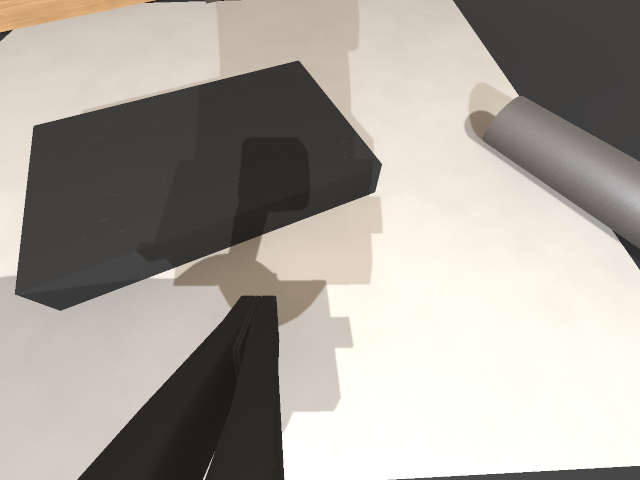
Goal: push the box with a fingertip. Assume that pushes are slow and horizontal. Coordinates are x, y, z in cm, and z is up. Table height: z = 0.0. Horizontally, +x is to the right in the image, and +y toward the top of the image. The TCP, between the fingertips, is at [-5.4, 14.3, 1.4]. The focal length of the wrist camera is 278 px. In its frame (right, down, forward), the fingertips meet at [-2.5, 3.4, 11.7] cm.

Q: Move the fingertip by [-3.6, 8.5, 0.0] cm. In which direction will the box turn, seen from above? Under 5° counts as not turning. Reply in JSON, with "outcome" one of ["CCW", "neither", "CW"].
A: {"outcome": "neither"}

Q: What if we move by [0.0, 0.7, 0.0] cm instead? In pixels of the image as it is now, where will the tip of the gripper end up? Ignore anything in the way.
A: [262, 303]

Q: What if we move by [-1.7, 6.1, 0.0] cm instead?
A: [240, 204]

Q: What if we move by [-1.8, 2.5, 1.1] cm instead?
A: [219, 256]
